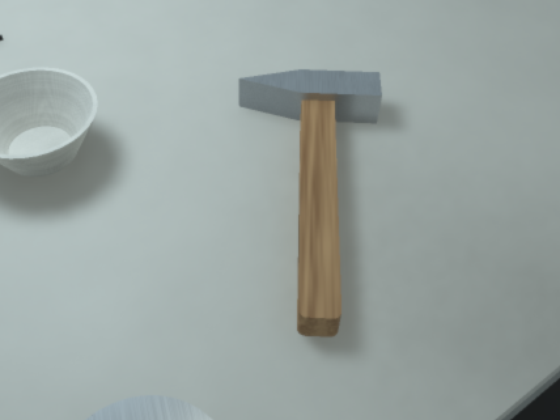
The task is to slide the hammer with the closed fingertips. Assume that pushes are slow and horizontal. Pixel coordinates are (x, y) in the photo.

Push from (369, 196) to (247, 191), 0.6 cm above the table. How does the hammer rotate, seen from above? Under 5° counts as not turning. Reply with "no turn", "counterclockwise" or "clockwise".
clockwise
